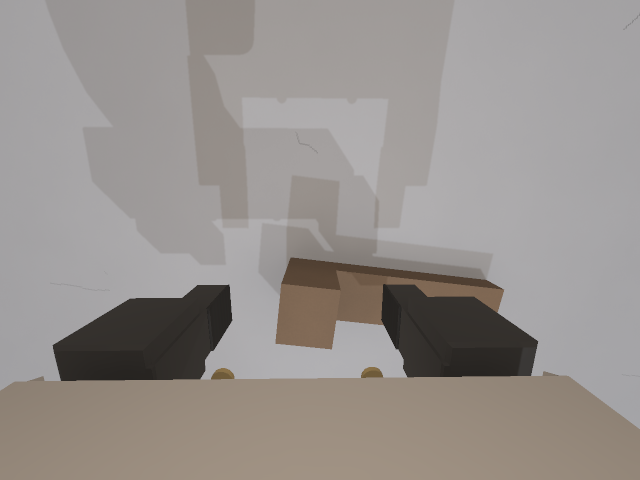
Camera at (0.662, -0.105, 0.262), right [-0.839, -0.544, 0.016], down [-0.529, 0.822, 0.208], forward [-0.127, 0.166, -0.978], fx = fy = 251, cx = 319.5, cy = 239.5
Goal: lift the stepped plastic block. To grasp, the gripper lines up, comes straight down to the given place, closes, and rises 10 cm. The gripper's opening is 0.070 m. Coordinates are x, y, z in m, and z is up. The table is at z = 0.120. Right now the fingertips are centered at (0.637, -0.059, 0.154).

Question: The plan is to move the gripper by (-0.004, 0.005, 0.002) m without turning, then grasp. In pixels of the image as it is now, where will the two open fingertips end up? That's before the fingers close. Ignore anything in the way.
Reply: (232, 317) and (384, 316)

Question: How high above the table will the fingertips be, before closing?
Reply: 0.036 m

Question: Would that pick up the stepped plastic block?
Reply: Yes

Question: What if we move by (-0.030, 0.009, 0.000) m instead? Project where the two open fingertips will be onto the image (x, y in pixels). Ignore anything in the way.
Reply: (276, 347) and (420, 346)

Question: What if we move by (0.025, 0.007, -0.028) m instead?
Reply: (202, 268) and (326, 267)

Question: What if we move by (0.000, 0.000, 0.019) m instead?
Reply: (214, 325) and (394, 324)

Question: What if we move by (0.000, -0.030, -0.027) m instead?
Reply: (274, 237) and (401, 236)

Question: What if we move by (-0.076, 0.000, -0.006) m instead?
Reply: (363, 370) and (495, 368)

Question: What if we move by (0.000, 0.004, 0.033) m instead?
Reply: (192, 357) and (399, 355)

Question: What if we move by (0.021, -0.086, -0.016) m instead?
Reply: (292, 117) and (444, 118)
